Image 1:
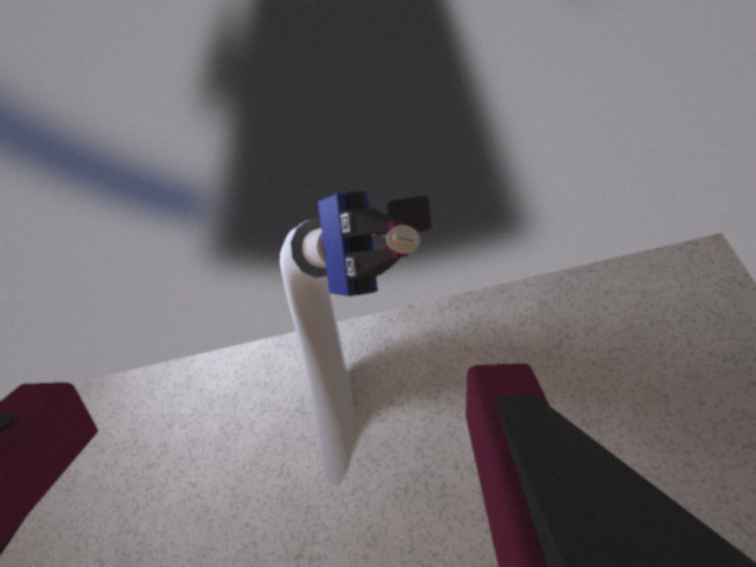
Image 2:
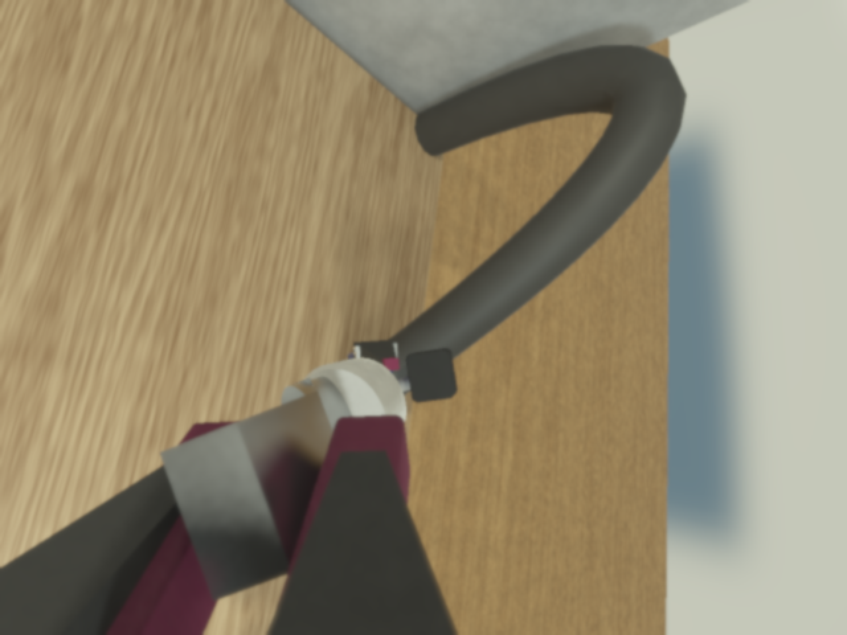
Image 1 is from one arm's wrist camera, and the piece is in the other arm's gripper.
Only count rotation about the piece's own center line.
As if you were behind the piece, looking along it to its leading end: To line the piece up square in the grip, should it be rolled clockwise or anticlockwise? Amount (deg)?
clockwise, 18°

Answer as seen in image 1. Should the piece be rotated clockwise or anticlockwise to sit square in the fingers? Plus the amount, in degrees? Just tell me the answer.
anticlockwise, 18°
